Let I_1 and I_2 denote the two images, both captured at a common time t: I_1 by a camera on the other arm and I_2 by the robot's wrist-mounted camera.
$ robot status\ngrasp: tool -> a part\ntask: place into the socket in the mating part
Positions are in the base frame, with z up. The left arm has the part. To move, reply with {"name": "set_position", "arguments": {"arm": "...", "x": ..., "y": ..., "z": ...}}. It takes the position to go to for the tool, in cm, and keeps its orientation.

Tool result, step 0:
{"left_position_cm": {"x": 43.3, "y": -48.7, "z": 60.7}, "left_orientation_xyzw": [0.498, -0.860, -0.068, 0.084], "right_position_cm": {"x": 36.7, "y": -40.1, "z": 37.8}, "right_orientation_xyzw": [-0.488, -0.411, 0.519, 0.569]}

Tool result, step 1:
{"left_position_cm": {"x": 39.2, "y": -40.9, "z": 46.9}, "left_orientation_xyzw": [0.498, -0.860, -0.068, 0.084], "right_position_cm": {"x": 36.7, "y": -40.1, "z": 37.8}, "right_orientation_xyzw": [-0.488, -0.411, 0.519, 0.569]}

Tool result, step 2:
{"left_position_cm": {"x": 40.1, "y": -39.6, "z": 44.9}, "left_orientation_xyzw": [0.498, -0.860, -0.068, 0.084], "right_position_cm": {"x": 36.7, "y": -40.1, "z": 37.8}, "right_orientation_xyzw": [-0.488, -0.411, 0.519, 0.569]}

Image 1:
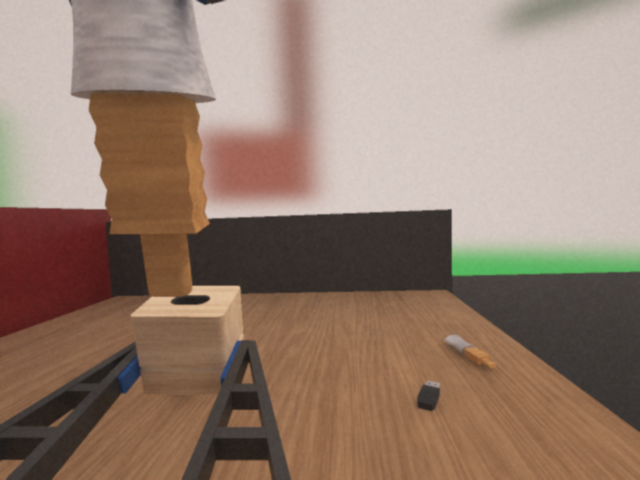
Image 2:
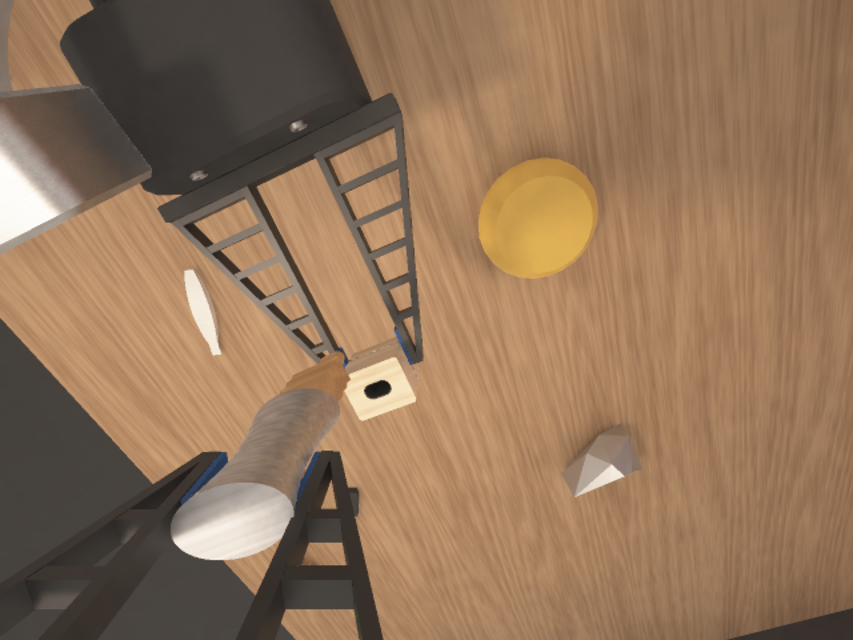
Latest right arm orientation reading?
[-0.488, -0.411, 0.519, 0.569]
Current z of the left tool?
44.9 cm
